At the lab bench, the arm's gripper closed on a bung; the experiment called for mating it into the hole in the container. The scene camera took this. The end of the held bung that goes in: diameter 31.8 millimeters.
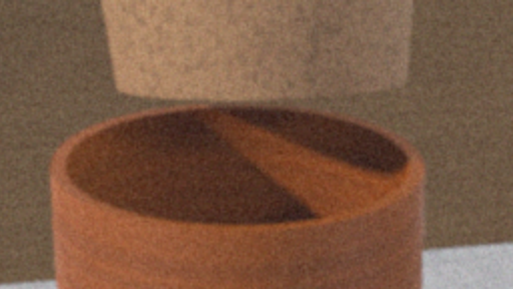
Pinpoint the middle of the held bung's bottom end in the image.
(262,83)

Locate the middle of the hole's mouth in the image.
(239,163)

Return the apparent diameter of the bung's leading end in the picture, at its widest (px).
289

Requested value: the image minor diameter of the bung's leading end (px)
30

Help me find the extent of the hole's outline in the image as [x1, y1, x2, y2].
[65, 107, 410, 225]

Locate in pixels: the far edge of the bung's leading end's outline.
(263,69)

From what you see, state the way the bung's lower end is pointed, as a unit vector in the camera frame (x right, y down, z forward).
[0.01, 0.96, 0.27]

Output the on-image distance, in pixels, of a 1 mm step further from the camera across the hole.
3.7

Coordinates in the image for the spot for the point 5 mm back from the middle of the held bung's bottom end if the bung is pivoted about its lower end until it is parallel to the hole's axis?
(262,32)

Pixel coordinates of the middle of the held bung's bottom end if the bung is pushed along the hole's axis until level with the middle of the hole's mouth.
(263,133)

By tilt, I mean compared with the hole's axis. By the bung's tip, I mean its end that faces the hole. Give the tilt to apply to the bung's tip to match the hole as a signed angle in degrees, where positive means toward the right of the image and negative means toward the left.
-1.9°

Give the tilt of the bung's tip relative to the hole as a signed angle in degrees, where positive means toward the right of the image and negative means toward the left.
+1.9°

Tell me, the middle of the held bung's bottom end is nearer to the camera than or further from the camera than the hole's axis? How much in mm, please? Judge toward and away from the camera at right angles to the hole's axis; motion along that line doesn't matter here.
8.4 mm further

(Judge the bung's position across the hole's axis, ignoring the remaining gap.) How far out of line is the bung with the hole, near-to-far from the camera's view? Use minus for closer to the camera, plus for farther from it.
+8.4 mm

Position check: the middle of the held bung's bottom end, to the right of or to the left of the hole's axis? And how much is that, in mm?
2.3 mm right

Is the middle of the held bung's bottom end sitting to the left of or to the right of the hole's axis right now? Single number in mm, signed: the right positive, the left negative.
+2.3

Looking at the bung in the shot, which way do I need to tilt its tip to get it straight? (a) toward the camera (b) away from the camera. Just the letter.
b

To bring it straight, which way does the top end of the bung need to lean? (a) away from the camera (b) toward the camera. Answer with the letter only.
b
